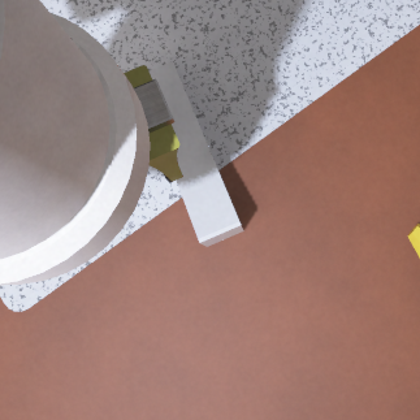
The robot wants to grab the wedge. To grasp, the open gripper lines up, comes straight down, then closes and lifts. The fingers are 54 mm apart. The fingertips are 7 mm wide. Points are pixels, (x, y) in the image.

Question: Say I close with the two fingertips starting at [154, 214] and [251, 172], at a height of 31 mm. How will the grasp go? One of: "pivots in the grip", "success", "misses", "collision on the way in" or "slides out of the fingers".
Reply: success
